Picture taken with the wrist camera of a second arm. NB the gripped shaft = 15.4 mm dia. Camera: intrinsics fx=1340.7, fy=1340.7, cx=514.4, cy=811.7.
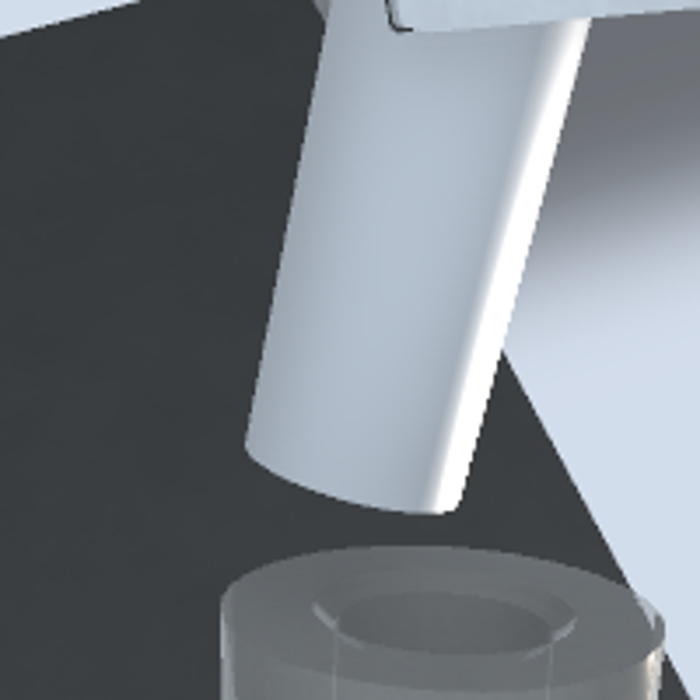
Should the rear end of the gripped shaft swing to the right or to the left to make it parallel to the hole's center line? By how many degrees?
12.0° left
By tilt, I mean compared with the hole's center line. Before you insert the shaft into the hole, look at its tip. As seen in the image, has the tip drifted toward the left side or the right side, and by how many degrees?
The left side, 12.0 degrees
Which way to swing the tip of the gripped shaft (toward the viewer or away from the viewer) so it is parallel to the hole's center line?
toward
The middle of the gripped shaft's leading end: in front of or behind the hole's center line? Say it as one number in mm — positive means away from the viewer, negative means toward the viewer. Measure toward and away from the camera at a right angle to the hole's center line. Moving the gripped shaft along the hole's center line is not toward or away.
+5
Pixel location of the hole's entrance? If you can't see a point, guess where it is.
(445, 608)
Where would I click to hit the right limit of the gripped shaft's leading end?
(459, 499)
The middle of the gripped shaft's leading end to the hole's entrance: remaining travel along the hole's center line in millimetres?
8 mm
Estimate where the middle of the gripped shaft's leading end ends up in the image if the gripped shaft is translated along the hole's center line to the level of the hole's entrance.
(352, 582)
